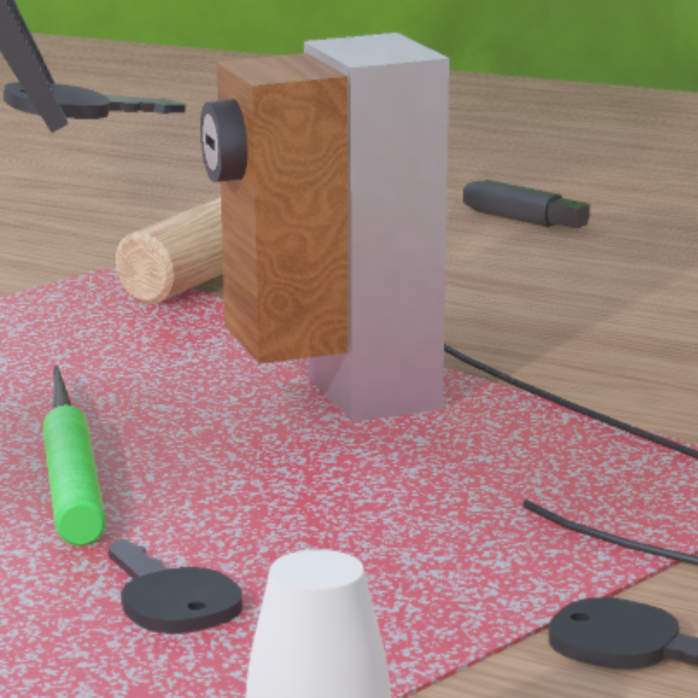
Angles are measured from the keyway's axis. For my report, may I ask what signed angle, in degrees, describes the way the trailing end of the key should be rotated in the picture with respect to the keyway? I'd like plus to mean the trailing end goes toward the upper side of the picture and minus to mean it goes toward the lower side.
-8°
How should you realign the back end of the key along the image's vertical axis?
Tilt it down
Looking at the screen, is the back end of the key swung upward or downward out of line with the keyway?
upward
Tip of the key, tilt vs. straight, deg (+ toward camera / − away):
-8°
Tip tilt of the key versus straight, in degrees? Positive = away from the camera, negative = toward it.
+8°
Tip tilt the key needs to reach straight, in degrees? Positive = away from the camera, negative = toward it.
-8°
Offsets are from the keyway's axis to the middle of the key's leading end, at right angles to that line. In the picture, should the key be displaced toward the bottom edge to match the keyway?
Yes
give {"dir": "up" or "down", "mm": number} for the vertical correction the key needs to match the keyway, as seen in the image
{"dir": "down", "mm": 9.1}
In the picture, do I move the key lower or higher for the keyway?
Move it lower in the picture.
